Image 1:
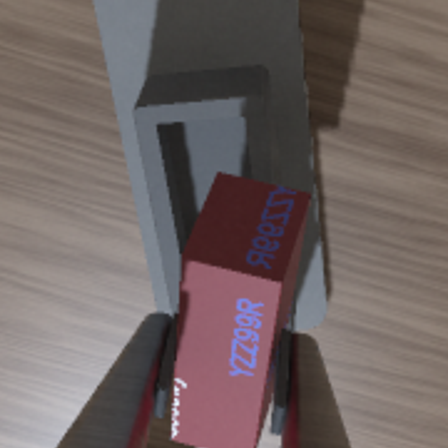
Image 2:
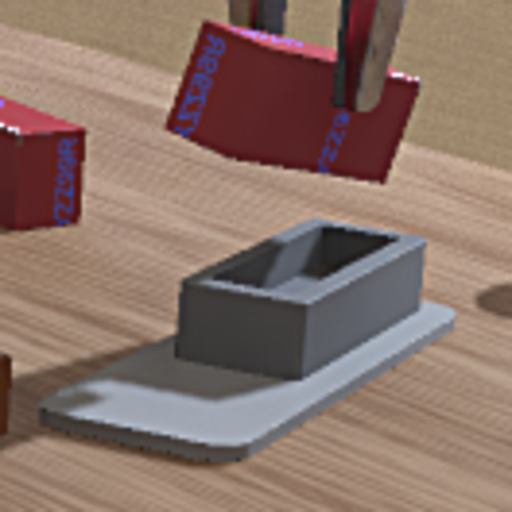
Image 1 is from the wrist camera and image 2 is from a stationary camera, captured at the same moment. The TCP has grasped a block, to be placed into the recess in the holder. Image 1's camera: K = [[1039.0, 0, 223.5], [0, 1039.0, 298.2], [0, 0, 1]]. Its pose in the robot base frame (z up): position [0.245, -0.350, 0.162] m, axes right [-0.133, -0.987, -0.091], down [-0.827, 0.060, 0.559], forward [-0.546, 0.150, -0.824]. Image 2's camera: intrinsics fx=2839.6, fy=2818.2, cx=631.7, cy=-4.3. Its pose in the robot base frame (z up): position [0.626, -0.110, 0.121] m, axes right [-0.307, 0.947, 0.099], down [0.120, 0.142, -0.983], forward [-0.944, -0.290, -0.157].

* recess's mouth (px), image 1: (218, 236)
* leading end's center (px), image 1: (251, 283)
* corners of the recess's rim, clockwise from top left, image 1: (155, 124), (244, 116), (273, 336), (195, 340)
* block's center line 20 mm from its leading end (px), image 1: (223, 362)
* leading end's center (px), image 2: (277, 158)
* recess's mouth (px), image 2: (308, 257)
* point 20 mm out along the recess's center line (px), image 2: (317, 156)
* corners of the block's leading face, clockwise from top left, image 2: (163, 129), (321, 156), (384, 184), (229, 159)
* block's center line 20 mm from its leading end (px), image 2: (313, 60)
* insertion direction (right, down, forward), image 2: [-0.10, 0.98, 0.16]
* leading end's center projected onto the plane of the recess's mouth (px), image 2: (270, 250)
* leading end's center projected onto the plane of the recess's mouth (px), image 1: (257, 233)
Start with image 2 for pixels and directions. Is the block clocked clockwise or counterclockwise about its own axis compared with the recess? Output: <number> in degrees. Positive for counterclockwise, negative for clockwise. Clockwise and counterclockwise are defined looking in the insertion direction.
-14
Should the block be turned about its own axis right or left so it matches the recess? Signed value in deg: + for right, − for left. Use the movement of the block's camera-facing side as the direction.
14
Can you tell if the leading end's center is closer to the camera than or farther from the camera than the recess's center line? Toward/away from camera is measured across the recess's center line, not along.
farther
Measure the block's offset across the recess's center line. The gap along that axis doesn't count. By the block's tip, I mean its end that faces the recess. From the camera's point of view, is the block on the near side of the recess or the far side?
The far side.
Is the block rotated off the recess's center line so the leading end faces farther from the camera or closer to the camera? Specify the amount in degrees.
closer, 5°
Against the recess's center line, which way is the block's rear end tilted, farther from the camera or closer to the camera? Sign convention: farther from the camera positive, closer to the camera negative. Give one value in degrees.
5
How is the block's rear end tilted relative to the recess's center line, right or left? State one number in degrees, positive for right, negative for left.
15
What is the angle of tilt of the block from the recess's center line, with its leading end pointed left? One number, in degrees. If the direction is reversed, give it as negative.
15
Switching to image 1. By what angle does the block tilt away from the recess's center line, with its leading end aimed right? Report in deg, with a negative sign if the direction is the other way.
8
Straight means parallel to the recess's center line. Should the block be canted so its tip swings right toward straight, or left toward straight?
Left
